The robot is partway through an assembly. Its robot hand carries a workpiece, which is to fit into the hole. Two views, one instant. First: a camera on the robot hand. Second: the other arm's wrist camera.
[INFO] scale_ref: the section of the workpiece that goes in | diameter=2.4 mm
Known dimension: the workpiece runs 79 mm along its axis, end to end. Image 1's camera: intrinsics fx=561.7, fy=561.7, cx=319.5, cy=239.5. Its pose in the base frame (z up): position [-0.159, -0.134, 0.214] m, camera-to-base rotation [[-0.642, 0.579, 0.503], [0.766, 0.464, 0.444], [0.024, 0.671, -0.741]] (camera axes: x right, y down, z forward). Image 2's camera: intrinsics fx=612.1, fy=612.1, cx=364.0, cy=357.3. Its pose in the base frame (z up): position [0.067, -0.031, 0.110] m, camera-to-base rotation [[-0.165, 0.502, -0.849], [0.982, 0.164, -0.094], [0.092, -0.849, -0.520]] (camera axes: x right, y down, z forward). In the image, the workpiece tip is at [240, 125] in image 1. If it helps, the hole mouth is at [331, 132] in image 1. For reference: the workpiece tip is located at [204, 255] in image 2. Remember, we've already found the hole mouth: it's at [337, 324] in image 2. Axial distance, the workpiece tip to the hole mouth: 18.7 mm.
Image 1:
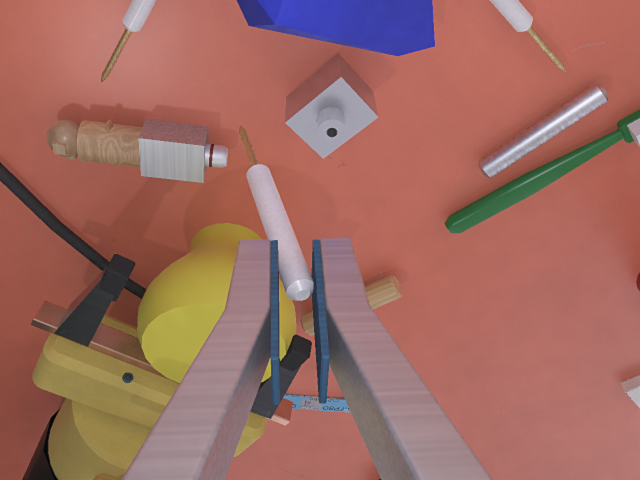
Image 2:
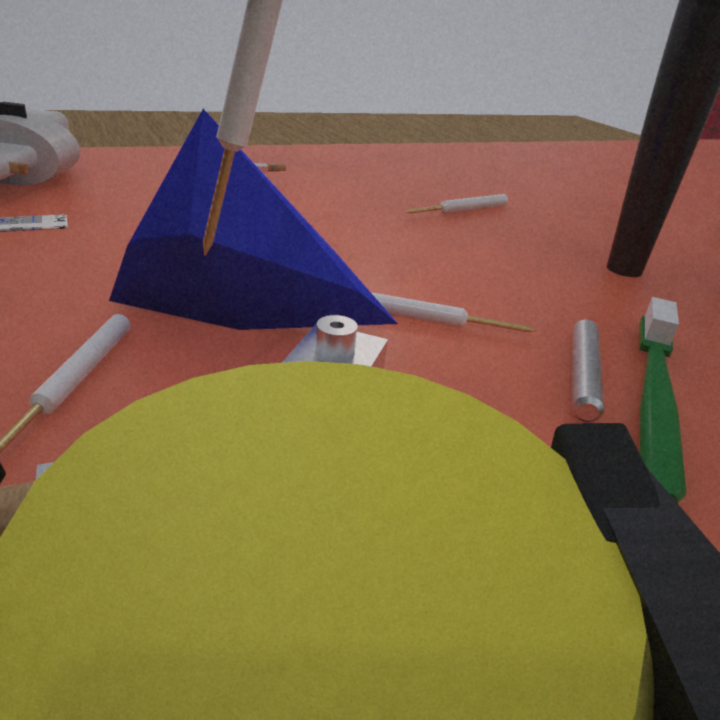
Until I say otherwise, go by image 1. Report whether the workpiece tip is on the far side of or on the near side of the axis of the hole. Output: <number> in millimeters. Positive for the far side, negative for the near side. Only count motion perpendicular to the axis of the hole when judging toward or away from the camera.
-12.3
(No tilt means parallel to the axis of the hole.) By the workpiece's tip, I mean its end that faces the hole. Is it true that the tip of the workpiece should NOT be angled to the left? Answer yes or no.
yes
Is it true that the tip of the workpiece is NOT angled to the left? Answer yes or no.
no
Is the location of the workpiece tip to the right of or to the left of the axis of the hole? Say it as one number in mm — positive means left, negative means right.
32.3
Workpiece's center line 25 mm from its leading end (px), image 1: [255, 167]
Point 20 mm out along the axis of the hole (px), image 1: [334, 162]
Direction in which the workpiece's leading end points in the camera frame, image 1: [-0.29, -0.65, 0.70]
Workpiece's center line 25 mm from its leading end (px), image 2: [228, 156]
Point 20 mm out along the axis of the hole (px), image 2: [342, 256]
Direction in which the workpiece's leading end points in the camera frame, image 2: [-0.32, 0.87, 0.38]
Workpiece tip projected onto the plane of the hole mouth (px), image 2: [207, 320]
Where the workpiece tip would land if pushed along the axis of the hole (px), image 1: [244, 98]
